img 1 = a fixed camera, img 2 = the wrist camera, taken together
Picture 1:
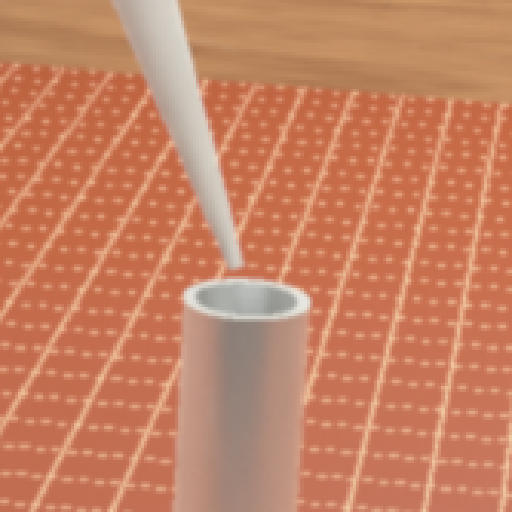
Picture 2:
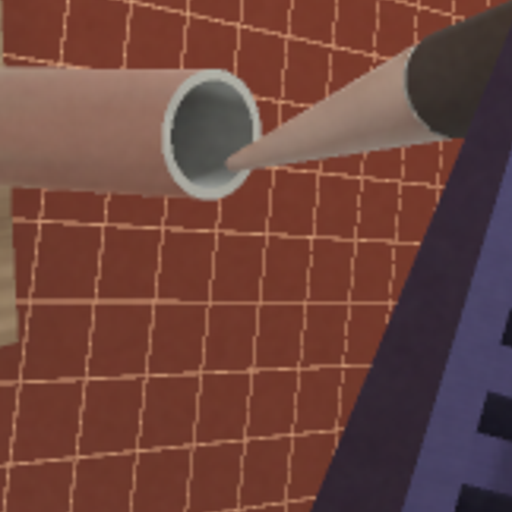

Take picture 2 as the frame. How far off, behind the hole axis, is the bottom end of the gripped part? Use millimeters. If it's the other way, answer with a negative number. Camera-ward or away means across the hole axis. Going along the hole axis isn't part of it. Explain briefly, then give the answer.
Picture 2: tip at (234, 163), hole at (213, 134)
Picture 1: tip at (235, 267), hole at (246, 299)
Let g be the gap along the axis, d the offset away from picture 2's camera, and s the offset downward in picture 2
s ≈ 3.6 mm
In picture 2 it looks 2.7 mm out along the axis: 0.7 g + 0.72 d - 0.01 s = 2.7
In picture 1 it looks -1.7 mm across the axis (right is positive): 1.0 d - 0.05 s = -1.7
Solving: g = 5.5 mm, d = -1.5 mm
So: -1.5
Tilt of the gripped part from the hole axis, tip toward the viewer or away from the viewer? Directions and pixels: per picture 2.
away
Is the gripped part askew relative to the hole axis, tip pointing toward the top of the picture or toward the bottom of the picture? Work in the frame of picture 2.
down
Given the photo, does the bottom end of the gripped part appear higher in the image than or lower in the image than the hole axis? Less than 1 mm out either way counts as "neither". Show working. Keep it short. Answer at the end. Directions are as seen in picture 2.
Tip at (234, 163), hole at (213, 134)
Gap along the axis ≈ 5.5 mm
Pushed straight in, it lands at (202, 162)
Its miss has a component of 28.2 px toward the bottom of the picture
Scale that way ≈ 7.76 px/mm
Offset = 28.2 / 7.76 = 3.6 mm
So: lower
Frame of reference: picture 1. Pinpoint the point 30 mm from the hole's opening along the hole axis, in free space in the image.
(258, 82)
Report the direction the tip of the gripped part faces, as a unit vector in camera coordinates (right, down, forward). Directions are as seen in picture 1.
[0.32, 0.94, 0.05]
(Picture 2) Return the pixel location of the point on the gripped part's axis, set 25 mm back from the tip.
(321, 131)
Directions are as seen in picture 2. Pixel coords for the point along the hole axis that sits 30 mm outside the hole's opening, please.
(396, 140)
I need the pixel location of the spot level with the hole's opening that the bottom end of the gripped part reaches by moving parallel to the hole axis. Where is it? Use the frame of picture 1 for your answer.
(233, 306)
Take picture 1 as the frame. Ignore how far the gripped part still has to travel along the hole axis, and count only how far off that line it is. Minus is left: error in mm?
-1.7 mm
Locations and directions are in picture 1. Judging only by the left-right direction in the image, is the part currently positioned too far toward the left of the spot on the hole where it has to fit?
Yes
